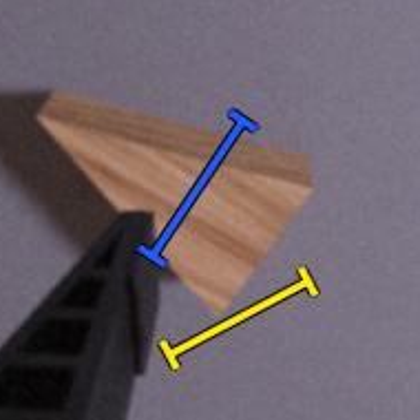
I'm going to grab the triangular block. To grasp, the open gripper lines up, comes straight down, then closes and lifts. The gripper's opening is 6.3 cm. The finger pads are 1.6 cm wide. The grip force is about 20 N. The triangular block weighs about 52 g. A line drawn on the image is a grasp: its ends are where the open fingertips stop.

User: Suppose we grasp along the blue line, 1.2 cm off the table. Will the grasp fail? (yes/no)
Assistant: no
